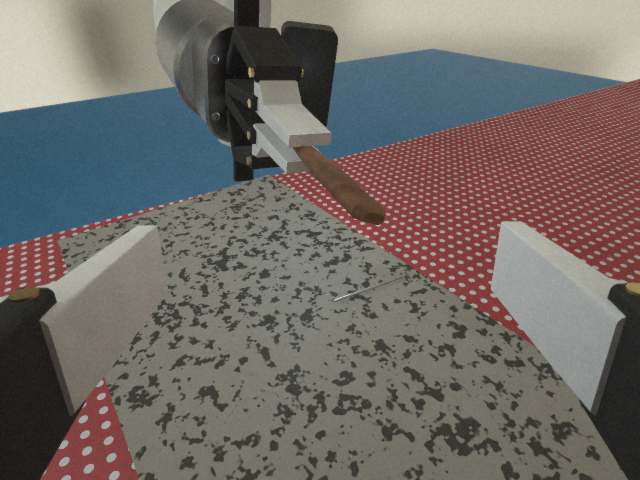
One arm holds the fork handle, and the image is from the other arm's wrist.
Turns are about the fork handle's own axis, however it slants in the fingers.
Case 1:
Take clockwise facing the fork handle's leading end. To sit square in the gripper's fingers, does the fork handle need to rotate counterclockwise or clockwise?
Counterclockwise
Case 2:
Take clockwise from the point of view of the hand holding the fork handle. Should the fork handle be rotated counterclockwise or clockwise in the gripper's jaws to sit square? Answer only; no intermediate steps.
Clockwise
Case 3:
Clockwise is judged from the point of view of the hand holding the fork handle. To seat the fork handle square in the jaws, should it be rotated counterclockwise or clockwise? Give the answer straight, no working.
Clockwise
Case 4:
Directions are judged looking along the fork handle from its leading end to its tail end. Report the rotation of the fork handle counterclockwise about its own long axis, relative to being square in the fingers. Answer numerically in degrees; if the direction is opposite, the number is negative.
-21.9
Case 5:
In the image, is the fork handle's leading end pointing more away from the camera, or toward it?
Toward
